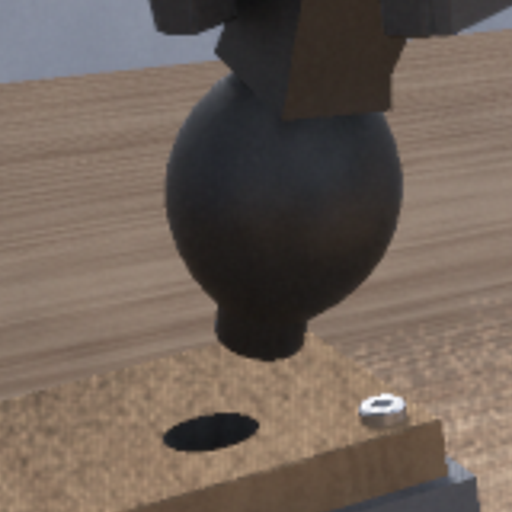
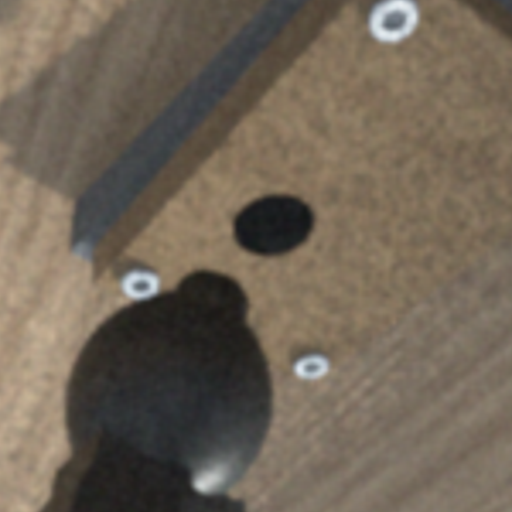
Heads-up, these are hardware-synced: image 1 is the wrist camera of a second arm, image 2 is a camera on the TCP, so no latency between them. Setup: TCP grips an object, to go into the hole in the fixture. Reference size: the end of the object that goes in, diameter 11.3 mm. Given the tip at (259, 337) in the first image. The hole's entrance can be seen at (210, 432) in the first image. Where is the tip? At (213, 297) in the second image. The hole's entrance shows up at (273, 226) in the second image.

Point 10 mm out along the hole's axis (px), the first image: (198, 359)
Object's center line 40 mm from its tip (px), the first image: (309, 37)
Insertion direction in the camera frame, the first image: [0.14, 0.94, 0.32]
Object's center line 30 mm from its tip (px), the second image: (146, 458)
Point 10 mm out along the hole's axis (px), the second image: (279, 275)
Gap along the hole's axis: 13.7 mm
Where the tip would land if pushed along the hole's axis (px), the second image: (207, 228)
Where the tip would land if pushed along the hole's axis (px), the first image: (274, 439)

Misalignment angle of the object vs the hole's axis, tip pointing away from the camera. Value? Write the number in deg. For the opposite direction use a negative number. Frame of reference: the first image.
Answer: +14

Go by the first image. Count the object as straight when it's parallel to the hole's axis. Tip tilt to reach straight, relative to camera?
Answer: 14° toward the camera.

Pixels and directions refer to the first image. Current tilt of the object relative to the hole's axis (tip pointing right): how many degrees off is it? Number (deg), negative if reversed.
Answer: -15

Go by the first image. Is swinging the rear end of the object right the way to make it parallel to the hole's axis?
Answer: No

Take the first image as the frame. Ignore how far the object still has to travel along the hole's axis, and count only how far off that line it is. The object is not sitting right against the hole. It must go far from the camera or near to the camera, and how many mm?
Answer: Far from the camera, by 5.8 mm.

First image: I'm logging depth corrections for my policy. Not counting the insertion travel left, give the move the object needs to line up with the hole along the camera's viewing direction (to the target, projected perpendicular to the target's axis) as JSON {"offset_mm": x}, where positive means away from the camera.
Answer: {"offset_mm": 5.8}

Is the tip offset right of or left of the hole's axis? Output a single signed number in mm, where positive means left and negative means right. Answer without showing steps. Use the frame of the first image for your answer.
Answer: -7.8

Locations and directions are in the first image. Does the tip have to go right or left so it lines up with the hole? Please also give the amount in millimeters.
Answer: Left, 7.8 mm
